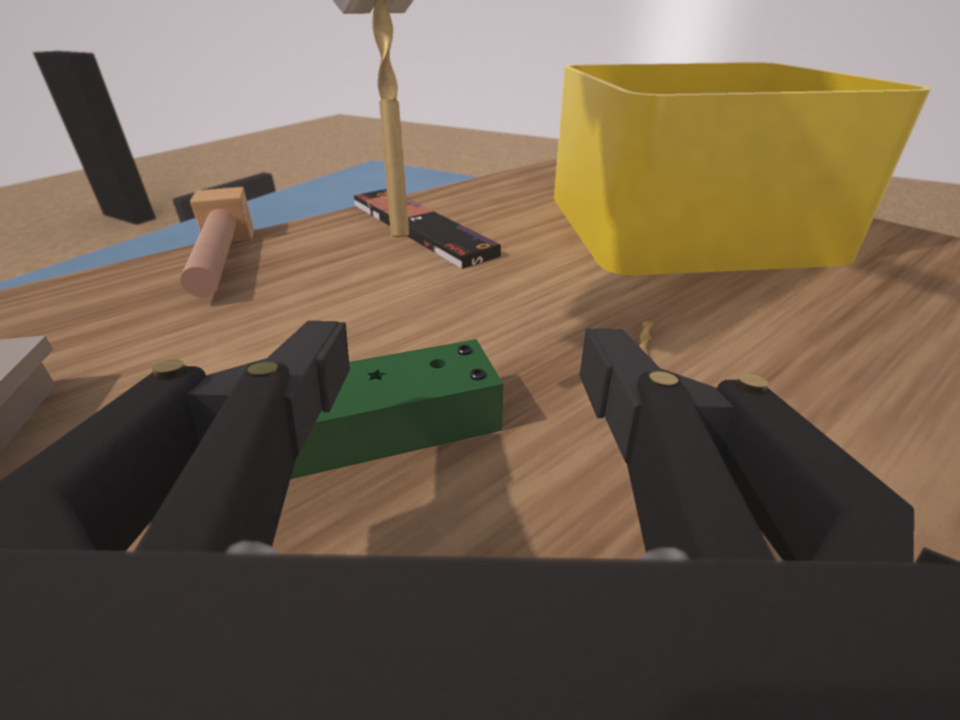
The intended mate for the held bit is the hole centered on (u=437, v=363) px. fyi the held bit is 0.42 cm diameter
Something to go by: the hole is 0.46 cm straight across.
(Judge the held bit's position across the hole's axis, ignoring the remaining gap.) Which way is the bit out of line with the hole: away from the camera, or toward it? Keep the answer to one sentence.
It is out of line toward the camera.
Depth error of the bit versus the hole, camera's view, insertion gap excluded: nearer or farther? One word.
nearer
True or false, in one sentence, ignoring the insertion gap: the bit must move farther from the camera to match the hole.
True, it must move farther from the camera.
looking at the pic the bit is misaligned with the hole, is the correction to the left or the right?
to the right
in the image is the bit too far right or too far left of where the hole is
too far left
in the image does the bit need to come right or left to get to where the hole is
right
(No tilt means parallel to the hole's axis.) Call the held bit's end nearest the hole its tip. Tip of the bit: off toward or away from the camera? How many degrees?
Toward, 14°
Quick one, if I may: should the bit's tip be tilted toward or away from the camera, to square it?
Away
